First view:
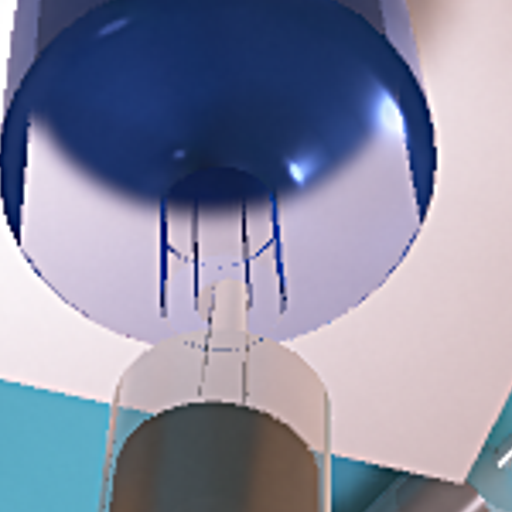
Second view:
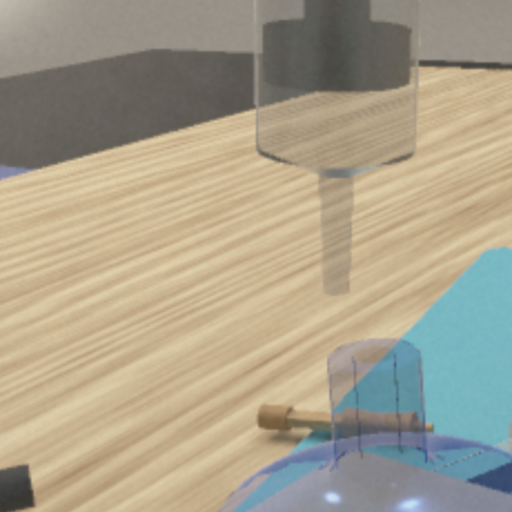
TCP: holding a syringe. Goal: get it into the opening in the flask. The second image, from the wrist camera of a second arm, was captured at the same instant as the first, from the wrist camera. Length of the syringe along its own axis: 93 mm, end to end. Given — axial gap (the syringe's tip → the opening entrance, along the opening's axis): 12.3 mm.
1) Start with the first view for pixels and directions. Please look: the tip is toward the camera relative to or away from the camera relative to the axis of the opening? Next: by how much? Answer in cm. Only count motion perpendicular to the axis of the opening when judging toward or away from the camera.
Toward, 0.99 cm
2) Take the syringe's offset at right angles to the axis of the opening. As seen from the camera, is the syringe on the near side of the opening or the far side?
near
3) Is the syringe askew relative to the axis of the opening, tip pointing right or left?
Right
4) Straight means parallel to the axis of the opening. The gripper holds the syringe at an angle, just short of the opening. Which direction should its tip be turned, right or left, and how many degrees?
Left, 4.5 degrees
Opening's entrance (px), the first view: (223, 303)
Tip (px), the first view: (230, 293)
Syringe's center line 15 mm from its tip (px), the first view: (222, 397)
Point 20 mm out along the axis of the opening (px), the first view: (230, 430)
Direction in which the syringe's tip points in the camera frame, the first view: [0.08, -0.66, 0.75]
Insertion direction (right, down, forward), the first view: [0.00, -0.65, 0.76]
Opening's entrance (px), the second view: (374, 354)
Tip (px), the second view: (335, 291)
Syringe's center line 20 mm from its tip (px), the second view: (336, 128)
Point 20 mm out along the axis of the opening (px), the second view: (363, 208)
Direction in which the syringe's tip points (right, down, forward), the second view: [-0.04, 0.96, 0.28]
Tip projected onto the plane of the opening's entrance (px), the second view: (343, 384)
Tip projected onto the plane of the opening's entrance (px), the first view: (226, 219)
